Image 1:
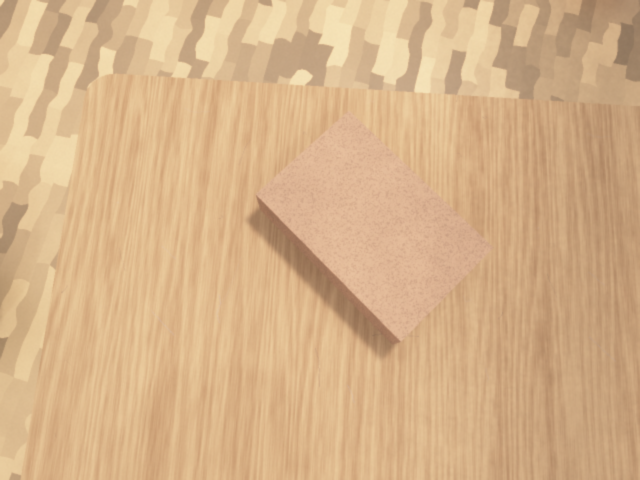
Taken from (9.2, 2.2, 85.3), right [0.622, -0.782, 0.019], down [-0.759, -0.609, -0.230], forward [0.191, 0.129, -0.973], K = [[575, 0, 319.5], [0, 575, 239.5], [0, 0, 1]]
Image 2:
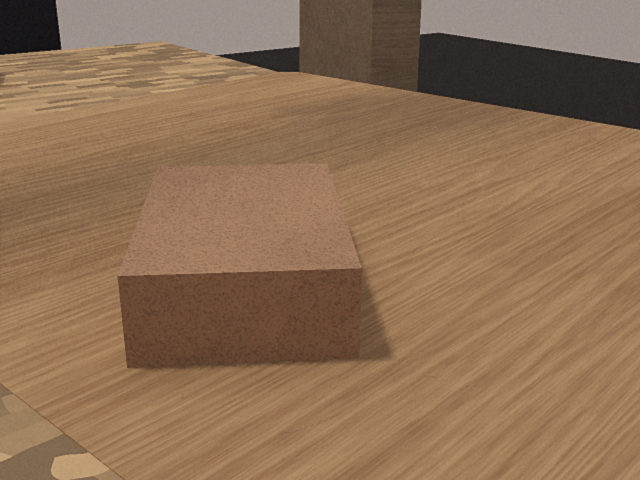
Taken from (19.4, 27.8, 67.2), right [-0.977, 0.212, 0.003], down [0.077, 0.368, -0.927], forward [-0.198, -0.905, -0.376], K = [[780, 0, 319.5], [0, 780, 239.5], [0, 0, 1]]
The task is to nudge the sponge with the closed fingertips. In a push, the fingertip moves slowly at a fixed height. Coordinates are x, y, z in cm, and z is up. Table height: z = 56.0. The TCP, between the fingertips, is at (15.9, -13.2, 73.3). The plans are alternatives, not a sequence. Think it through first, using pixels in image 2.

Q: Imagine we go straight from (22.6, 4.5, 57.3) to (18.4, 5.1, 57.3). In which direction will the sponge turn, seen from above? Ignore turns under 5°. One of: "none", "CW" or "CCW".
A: Center of mass: (243, 248)
Path: (57, 266) to (196, 262)
Looking along the push, its line passes 1.0 cm right of the center of mass.
Pushing on the right turns it counterclockwise.
Answer: CCW

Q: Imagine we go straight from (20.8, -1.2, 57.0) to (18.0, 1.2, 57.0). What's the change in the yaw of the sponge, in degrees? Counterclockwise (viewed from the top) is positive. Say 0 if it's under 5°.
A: Center of mass: (243, 248)
Path: (122, 210) to (198, 227)
Looking along the push, its line passes 1.5 cm left of the center of mass.
Pushing on the left turns it clockwise.
Answer: -15
